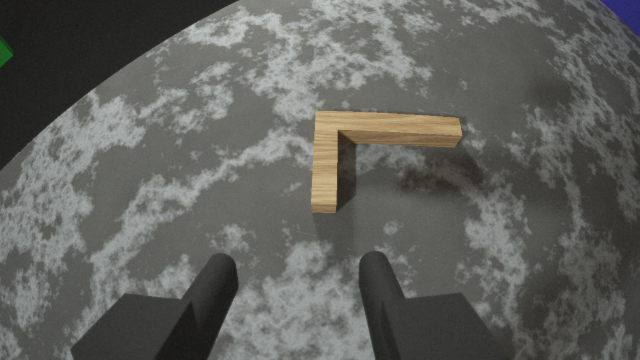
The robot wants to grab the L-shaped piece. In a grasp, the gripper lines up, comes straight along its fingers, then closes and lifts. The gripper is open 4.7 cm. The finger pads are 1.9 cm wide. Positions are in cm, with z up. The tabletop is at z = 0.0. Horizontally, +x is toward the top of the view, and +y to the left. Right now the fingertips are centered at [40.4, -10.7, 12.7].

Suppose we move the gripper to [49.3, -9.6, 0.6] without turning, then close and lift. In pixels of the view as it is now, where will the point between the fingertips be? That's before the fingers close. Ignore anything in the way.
[298, 184]

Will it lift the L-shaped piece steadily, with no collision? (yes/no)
no

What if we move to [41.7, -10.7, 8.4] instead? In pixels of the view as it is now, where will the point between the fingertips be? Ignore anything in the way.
[304, 260]

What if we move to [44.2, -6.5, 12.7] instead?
[204, 183]

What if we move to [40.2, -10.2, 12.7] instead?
[283, 277]

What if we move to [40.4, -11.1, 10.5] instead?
[311, 280]
